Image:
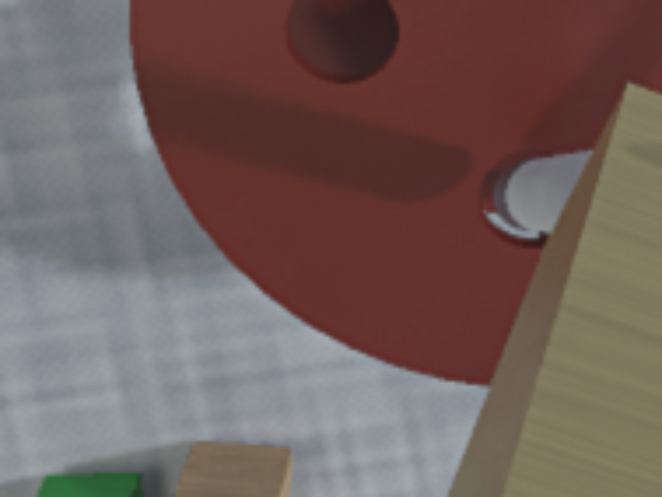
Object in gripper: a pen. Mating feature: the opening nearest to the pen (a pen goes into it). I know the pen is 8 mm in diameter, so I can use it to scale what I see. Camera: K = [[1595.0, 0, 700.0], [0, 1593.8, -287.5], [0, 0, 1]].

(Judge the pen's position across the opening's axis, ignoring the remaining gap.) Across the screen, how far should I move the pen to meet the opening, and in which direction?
1.0 mm to the right

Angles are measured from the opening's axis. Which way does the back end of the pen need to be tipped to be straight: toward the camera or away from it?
The back end needs to be tipped away from the camera.

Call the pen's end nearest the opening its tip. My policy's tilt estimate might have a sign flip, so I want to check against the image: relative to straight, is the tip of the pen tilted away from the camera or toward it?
The tip is tilted away from the camera.

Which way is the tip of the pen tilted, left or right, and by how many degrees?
Left, 10.3 degrees

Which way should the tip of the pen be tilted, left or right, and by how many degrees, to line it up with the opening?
Right, 10.3 degrees

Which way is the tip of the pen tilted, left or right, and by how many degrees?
Left, 10.3 degrees

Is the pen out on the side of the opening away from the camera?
No
